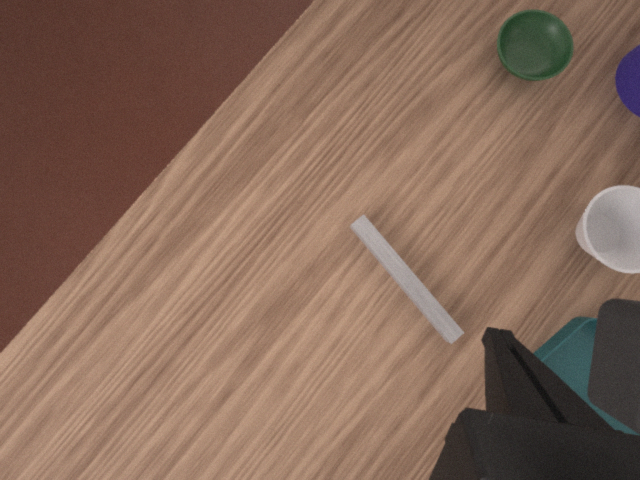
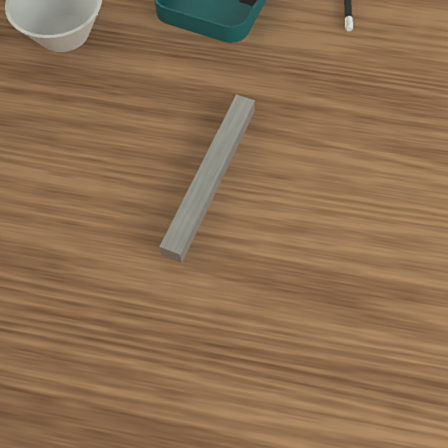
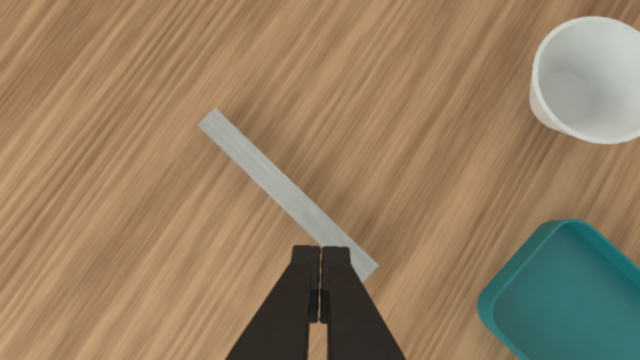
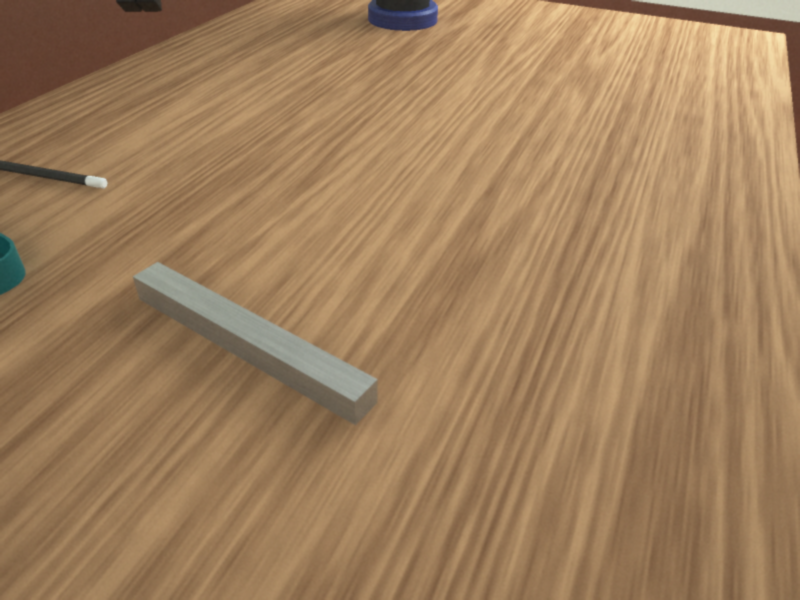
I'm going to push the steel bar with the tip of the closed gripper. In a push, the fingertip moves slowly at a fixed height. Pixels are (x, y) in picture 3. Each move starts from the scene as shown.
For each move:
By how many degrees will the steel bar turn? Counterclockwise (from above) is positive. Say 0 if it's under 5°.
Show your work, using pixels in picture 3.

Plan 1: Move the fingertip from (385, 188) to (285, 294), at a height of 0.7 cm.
Center of mass: (286, 194)
Looking along the push, its line passes 5.0 cm left of the center of mass.
Pushing on the left turns it clockwise.
Answer: -43

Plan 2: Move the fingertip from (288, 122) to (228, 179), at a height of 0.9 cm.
Center of mass: (286, 194)
Looking along the push, its line passes 3.9 cm right of the center of mass.
Pushing on the right turns it counterclockwise.
Answer: 31

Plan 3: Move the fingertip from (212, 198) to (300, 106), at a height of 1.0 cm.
Center of mass: (286, 194)
Looking along the push, its line passes 3.8 cm left of the center of mass.
Pushing on the left turns it clockwise.
Answer: -43

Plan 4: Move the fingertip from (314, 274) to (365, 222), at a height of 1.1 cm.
Center of mass: (286, 194)
Looking along the push, its line passes 5.6 cm right of the center of mass.
Pushing on the right turns it counterclockwise.
Answer: 24

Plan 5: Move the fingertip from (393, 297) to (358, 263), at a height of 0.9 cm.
Center of mass: (286, 194)
The line of the push goes through the center of mass.
That leaves almost no lever to turn it.
Answer: 0

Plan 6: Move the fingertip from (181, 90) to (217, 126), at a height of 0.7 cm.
Center of mass: (286, 194)
The line of the push goes through the center of mass.
That leaves almost no lever to turn it.
Answer: 0
